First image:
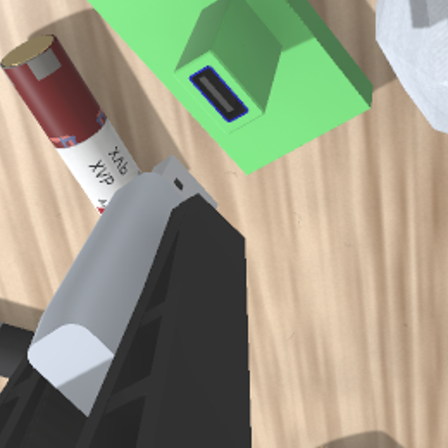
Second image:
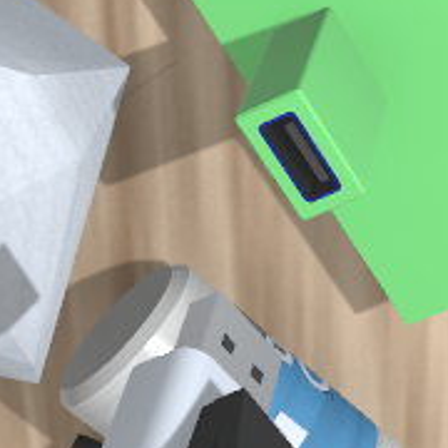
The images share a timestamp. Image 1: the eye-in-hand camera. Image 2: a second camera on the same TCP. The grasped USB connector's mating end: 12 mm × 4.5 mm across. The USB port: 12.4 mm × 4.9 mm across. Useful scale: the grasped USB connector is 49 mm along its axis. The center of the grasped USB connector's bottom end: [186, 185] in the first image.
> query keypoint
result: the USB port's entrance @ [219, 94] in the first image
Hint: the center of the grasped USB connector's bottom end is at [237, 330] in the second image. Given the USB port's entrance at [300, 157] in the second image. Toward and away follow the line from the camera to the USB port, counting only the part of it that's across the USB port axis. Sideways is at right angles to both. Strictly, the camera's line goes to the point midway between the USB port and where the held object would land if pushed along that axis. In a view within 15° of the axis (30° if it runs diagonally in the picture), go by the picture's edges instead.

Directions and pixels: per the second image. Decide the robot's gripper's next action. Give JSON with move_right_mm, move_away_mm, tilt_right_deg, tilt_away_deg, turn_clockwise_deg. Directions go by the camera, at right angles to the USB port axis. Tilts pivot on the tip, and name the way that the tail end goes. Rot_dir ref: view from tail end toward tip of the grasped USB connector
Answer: {"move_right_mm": 0.4, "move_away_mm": -3.7, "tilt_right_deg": -1, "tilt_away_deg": -8, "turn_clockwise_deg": 2}
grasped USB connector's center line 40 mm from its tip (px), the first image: [118, 333]
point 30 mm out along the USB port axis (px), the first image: [187, 184]
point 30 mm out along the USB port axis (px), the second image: [257, 282]
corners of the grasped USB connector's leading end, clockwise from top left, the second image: [189, 302], [221, 288], [284, 357], [252, 369]
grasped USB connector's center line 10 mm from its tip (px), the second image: [217, 394]
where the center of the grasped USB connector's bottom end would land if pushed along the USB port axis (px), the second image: [289, 178]
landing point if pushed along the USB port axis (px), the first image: [224, 80]
